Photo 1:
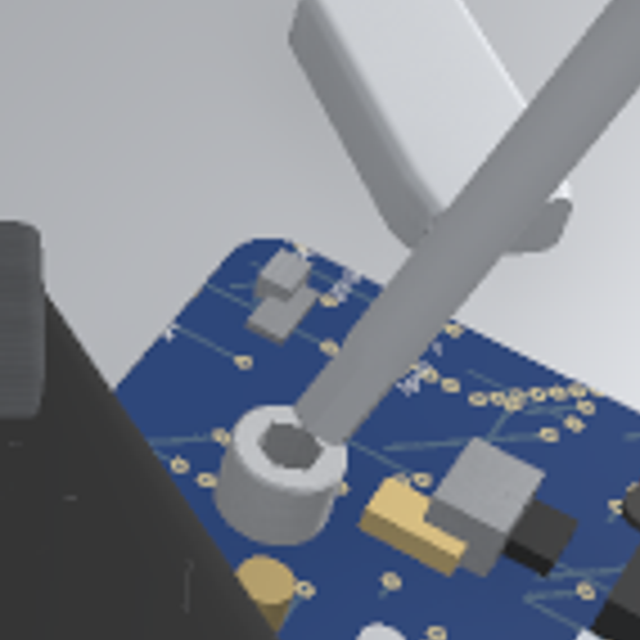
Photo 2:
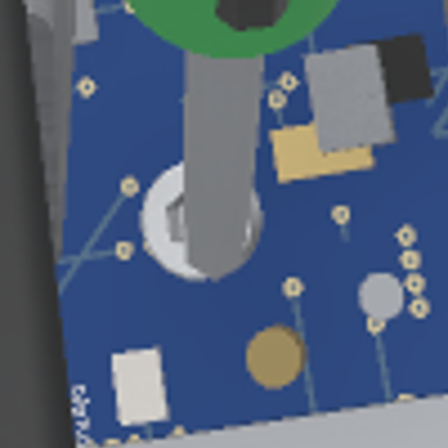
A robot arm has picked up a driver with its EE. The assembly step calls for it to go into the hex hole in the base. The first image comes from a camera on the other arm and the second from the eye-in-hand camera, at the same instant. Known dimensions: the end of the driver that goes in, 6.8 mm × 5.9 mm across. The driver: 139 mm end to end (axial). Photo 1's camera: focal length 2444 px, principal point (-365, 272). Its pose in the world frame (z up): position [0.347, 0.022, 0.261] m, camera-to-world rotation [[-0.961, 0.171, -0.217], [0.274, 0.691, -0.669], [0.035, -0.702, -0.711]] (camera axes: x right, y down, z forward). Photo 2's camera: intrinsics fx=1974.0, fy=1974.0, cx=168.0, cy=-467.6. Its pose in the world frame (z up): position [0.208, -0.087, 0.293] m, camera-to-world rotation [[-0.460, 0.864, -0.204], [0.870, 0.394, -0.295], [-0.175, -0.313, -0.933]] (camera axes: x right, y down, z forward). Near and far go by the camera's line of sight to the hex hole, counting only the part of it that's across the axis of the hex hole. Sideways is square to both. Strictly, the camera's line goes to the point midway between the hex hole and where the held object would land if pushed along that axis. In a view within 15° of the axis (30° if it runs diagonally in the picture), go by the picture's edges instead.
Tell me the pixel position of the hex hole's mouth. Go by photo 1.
(289, 446)
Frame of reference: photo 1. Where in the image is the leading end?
(319, 425)
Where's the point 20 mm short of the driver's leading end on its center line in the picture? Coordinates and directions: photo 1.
(433, 283)
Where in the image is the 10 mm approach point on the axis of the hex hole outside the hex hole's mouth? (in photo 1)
(311, 382)
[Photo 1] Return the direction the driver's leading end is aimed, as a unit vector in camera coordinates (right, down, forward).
[-0.40, 0.73, 0.56]
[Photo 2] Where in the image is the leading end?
(214, 249)
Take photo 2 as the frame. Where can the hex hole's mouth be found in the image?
(195, 220)
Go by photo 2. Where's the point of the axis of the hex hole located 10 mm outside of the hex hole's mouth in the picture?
(180, 221)
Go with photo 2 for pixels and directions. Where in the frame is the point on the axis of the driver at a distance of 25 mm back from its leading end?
(219, 158)
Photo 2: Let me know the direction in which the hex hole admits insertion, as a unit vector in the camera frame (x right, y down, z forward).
[0.17, 0.31, 0.93]
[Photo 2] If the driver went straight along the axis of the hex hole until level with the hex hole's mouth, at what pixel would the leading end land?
(226, 247)
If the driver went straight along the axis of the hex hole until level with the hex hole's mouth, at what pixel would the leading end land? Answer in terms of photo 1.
(300, 478)
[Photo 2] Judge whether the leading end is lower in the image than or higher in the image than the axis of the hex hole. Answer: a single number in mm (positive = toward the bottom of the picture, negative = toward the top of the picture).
2.8
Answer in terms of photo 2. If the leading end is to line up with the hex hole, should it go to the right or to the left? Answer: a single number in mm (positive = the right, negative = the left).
-3.4
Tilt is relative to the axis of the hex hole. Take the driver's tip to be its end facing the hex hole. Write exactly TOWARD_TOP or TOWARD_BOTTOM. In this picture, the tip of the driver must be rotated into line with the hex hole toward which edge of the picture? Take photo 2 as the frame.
TOWARD_TOP
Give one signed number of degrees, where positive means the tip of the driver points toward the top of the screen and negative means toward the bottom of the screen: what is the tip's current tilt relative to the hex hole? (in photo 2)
-20
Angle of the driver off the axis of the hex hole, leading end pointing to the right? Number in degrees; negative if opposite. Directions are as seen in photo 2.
-9
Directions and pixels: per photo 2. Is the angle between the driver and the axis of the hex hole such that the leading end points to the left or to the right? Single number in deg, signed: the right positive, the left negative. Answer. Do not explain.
-9
